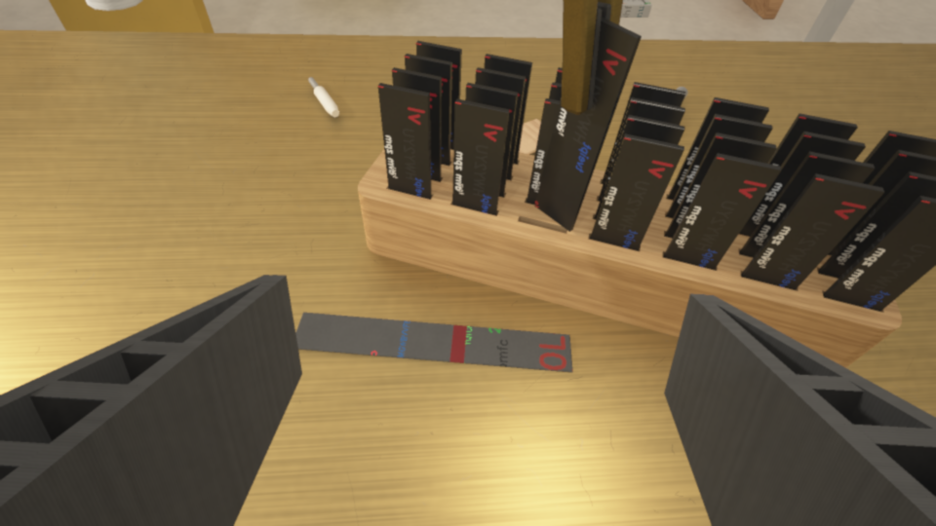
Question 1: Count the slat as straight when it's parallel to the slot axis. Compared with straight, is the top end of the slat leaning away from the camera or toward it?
Toward

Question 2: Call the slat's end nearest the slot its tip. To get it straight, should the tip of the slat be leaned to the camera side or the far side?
Lean it 3° to the camera side.

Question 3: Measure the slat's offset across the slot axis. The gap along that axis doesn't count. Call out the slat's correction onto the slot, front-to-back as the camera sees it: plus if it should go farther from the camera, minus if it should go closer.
-3.4 mm

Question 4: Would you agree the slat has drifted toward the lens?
No

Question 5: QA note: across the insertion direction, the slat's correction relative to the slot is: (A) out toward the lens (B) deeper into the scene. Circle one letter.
A

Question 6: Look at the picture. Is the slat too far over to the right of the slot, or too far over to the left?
right

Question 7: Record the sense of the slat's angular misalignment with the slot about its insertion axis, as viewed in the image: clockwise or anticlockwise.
clockwise

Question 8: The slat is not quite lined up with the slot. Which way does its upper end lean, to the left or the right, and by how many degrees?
To the right, 2°

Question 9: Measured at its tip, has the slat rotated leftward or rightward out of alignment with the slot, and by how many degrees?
Leftward, 2°

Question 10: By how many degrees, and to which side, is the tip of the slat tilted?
2° to the left
